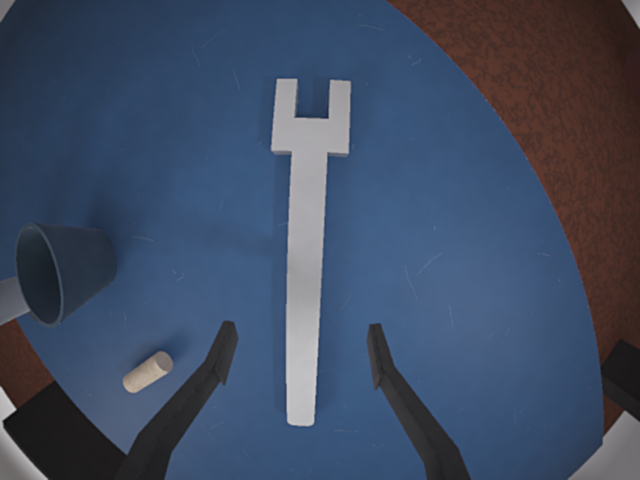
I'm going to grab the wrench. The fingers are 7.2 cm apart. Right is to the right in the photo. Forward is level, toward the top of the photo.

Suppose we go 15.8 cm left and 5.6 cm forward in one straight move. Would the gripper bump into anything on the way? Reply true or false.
true
